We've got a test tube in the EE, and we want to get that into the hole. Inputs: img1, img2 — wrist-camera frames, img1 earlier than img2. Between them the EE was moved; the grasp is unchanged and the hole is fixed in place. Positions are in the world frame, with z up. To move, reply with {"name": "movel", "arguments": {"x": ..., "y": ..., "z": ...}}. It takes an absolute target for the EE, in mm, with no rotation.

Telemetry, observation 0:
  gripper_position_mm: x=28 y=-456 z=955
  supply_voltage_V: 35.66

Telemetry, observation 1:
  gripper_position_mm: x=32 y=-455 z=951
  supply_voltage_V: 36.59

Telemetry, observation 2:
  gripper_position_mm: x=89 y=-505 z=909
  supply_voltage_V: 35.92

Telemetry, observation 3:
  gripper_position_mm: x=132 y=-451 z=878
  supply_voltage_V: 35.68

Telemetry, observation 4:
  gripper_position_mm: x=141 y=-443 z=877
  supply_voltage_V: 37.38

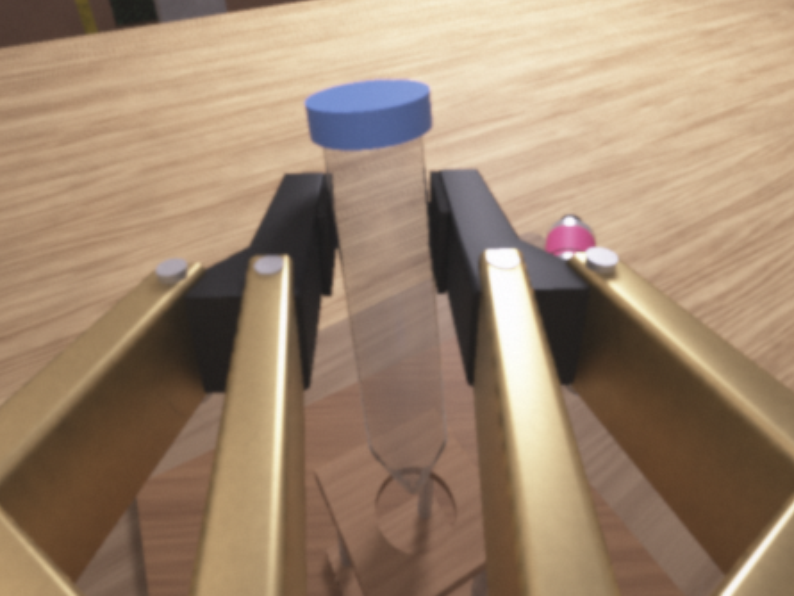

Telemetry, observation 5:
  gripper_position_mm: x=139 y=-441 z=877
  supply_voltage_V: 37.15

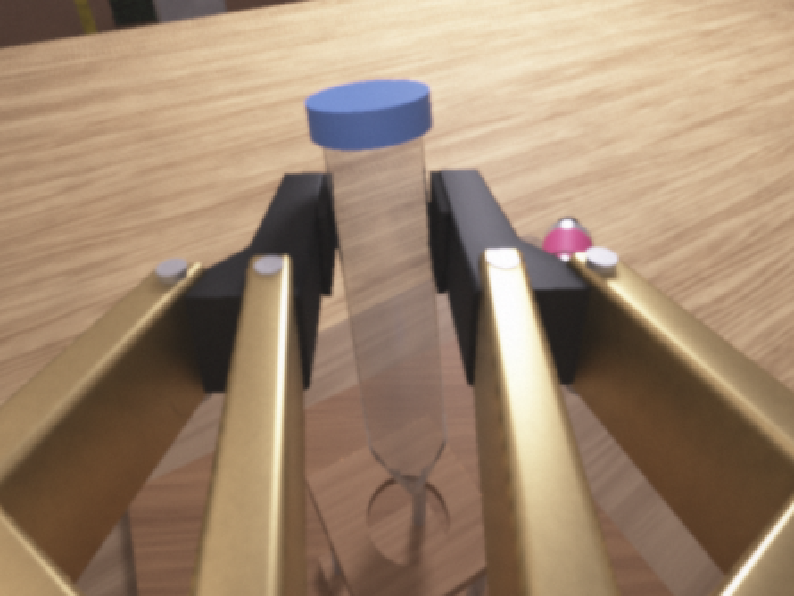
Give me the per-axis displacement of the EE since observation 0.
x=111 y=15 z=-78
